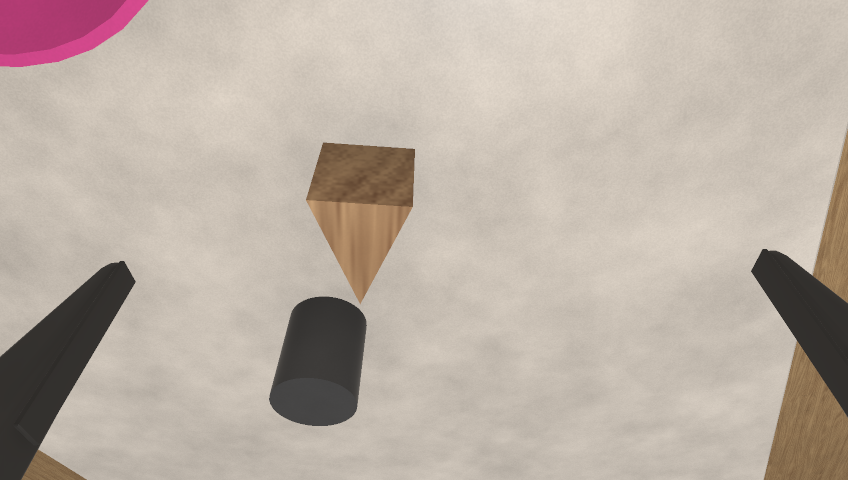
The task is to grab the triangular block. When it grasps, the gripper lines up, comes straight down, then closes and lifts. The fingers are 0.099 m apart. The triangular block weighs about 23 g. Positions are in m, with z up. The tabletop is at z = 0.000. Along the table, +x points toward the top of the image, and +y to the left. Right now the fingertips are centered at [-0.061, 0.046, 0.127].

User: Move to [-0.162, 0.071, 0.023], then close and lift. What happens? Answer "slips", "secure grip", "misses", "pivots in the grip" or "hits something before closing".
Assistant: secure grip

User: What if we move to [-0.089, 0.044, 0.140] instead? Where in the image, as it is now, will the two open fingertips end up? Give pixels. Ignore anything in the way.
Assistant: [169, 437] and [734, 432]

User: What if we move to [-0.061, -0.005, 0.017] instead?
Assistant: [439, 30] and [754, 21]

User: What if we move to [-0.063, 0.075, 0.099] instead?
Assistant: [49, 183] and [540, 172]
